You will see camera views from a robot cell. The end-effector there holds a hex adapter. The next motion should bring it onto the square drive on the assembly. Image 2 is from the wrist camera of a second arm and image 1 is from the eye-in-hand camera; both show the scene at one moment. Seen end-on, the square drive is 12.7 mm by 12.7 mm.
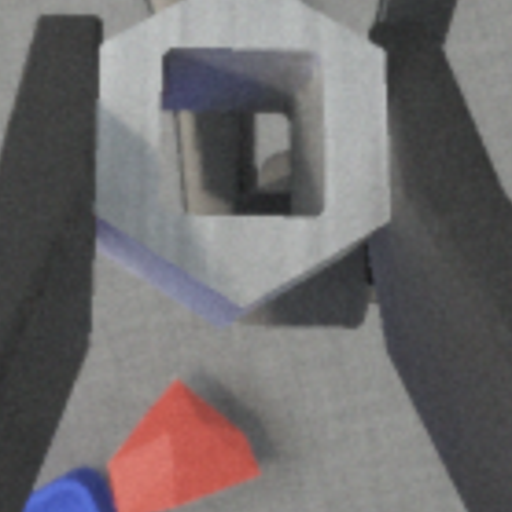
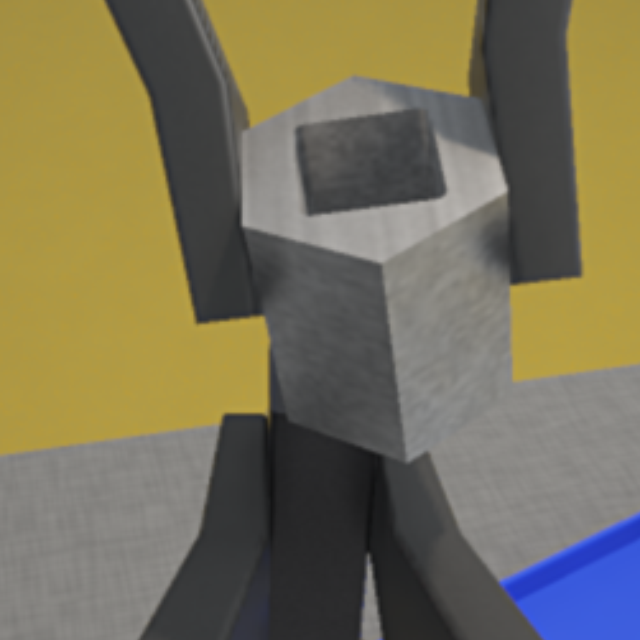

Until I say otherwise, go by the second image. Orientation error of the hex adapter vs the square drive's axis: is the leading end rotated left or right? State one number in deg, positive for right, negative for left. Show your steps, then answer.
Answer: Leading end at x=392, y=360
20 mm back along its center line: x=375, y=225
If it were straight, that would be at x=407, y=202
The difference has a component of 31.1 px left
At about 10.37 px/mm, that's 31.1 / 10.37 = 3.0 mm
Its rear end leans asin(3.0 / 20) = 9° that way, so its leading end points right
=> 9

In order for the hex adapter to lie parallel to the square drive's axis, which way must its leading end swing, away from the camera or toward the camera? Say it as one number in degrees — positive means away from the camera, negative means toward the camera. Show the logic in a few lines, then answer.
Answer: Leading end at x=392, y=360
20 mm back along its center line: x=375, y=225
If it were straight, that would be at x=407, y=202
The difference has a component of 20.8 px toward the camera
At about 5.51 px/mm, that's 20.8 / 5.51 = 3.8 mm
Its rear end leans asin(3.8 / 20) = 11° that way, so its leading end points away from the camera
=> -11

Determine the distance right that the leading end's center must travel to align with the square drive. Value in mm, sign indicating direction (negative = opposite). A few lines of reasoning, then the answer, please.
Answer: Leading end at x=392, y=360, square drive at x=323, y=375
Gap along the axis ≈ 8.8 mm
Pushed straight on, it lands at x=386, y=421
Its miss has a component of 66.8 px right
Scale that way ≈ 8.8 px/mm
Offset = 66.8 / 8.8 = 7.6 mm
=> -7.6

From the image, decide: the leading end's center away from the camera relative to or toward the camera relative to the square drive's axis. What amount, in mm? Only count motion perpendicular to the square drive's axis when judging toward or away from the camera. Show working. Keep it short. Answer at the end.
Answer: Leading end at x=392, y=360, square drive at x=323, y=375
Gap along the axis ≈ 8.8 mm
Pushed straight on, it lands at x=386, y=421
Its miss has a component of 39.7 px toward the camera
Scale that way ≈ 5.93 px/mm
Offset = 39.7 / 5.93 = 6.7 mm
=> 6.7 mm toward

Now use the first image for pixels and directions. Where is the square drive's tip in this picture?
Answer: x=298, y=259

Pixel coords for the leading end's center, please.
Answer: x=221, y=181

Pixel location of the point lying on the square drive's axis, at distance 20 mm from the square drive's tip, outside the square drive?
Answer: x=282, y=276

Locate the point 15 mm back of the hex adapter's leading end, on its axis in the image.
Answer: x=231, y=156

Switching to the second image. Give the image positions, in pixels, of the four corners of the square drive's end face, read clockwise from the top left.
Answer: x=268, y=340, x=372, y=341, x=383, y=413, x=270, y=412

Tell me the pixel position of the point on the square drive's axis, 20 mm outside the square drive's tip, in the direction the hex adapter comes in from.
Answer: x=330, y=233

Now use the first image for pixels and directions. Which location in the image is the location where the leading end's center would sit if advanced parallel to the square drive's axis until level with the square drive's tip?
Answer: x=231, y=178
